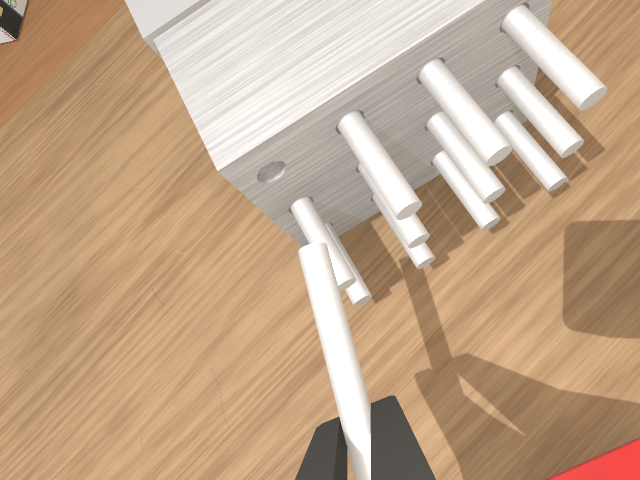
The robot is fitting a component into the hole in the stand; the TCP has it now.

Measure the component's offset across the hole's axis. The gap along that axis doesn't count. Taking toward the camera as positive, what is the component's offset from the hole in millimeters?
6 mm
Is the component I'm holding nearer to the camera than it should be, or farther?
It's nearer than it should be.
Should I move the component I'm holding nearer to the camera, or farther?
I should move it farther.
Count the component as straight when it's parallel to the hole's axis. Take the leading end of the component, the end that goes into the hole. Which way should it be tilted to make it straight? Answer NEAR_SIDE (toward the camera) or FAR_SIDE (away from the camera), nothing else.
FAR_SIDE
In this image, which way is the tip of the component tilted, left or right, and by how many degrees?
Right, 13 degrees
